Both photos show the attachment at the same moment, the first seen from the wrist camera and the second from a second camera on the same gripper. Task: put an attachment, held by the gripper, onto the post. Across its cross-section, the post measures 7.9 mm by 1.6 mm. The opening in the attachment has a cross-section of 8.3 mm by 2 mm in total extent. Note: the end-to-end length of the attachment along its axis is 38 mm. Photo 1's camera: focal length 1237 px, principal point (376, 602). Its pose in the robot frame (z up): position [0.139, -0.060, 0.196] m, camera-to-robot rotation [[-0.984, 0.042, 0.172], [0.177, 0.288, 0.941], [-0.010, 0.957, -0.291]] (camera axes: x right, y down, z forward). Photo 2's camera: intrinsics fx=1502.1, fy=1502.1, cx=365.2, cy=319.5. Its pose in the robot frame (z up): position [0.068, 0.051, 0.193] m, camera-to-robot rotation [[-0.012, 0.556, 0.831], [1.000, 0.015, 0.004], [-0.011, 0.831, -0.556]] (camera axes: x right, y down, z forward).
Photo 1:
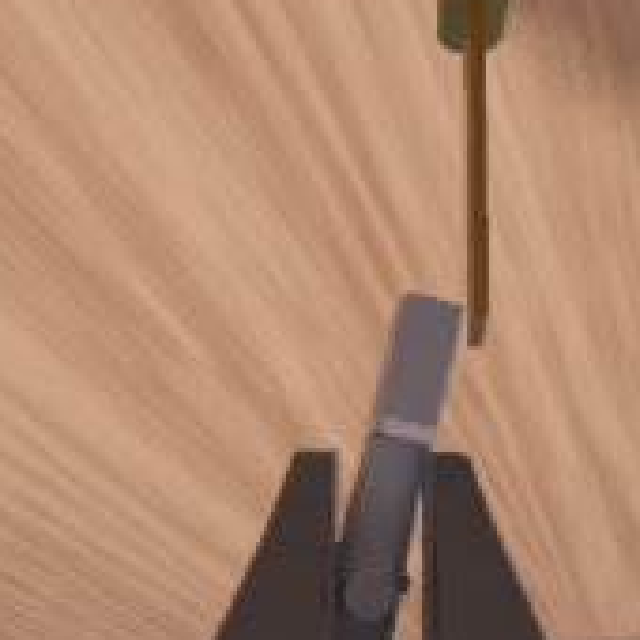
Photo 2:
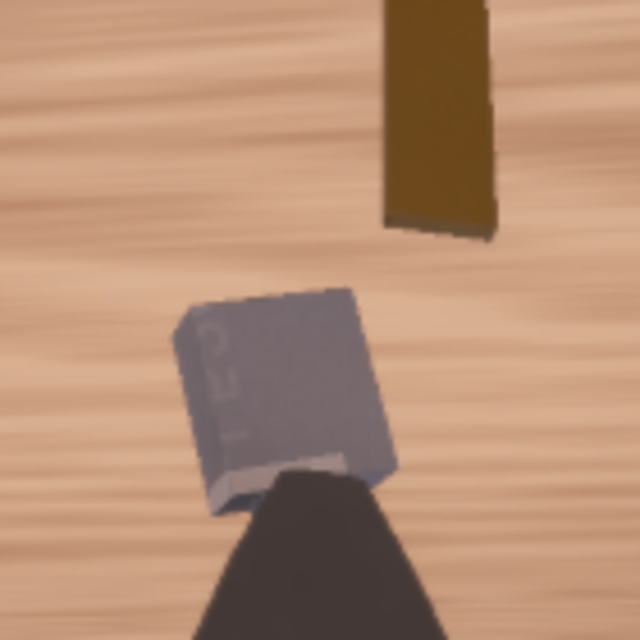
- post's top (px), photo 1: (478, 331)
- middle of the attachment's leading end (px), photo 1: (427, 310)
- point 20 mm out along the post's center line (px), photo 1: (481, 508)
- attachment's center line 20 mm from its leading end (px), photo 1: (381, 513)
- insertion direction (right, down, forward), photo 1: [0.01, -0.96, 0.29]
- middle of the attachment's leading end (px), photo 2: (261, 309)
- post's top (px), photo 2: (439, 231)
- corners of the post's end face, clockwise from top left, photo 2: (386, 216), (497, 232), (491, 245), (382, 229)
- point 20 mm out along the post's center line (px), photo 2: (445, 493)
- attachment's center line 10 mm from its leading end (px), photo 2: (294, 447)
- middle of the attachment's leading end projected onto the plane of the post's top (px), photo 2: (264, 260)
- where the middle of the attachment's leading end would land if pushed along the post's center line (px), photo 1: (427, 272)
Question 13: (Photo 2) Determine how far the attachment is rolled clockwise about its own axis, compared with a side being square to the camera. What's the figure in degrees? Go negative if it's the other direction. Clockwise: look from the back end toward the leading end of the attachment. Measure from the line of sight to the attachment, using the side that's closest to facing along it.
21
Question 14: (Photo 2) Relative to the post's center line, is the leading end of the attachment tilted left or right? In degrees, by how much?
15° left
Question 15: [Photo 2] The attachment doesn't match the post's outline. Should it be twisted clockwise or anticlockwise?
anticlockwise
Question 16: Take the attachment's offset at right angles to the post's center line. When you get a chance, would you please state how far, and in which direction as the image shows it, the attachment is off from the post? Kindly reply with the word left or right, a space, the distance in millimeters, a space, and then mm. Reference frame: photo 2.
left 12.1 mm
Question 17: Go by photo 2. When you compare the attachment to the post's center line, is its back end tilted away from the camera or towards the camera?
away
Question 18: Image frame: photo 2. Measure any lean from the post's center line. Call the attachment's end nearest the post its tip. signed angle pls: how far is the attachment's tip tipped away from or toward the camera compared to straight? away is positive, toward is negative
-16°
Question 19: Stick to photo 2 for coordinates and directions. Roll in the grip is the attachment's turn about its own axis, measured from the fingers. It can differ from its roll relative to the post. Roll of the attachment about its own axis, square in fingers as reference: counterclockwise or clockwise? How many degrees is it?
4° clockwise
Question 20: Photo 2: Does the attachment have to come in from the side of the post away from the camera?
Yes
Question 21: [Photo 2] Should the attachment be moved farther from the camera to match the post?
No
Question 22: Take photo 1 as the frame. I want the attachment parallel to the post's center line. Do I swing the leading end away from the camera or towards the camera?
away
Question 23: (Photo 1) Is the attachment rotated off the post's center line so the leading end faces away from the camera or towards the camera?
towards
